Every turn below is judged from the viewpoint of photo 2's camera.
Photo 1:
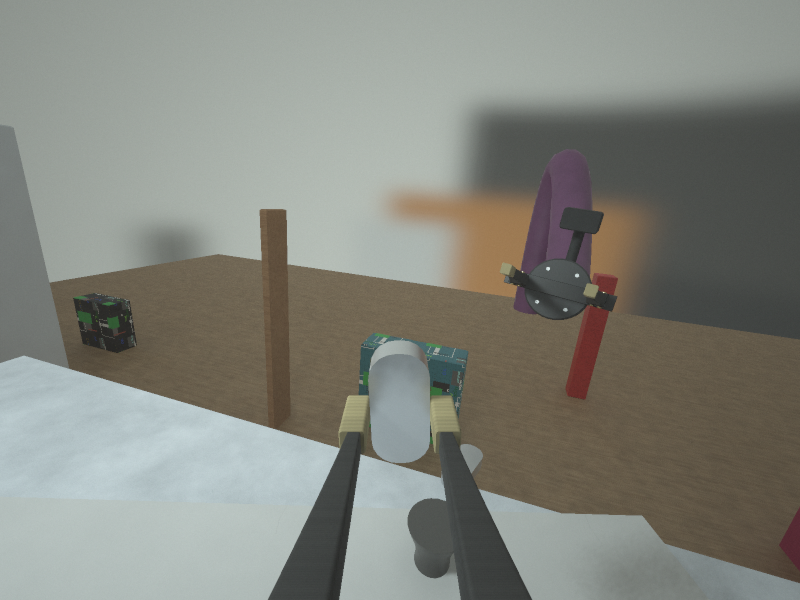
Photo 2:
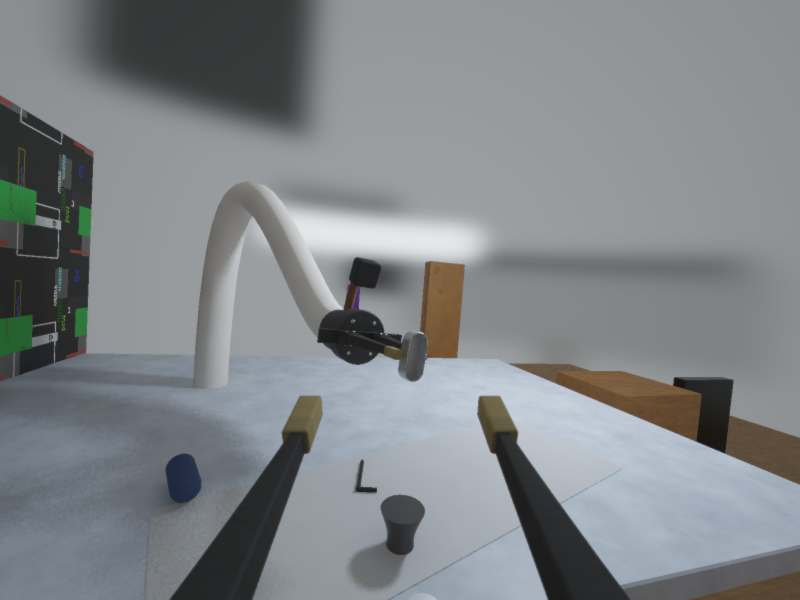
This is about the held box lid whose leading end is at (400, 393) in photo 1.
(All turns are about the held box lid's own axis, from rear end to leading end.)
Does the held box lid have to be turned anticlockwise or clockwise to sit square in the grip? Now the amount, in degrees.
Anticlockwise, 1.4 degrees

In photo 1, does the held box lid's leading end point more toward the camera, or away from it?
Away
